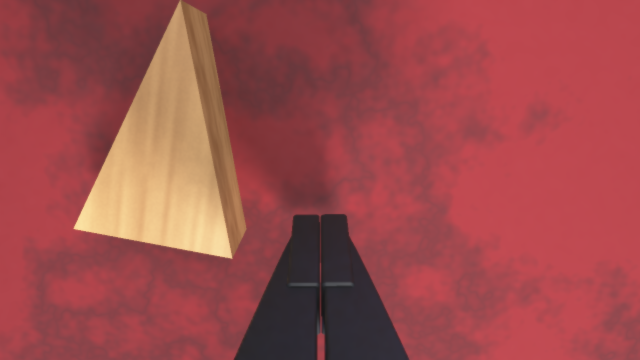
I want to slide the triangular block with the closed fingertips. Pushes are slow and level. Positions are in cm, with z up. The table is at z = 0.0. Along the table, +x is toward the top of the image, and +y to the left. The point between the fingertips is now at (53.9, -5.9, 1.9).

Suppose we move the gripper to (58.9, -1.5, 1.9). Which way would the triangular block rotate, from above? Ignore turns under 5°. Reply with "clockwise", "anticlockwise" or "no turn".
anticlockwise
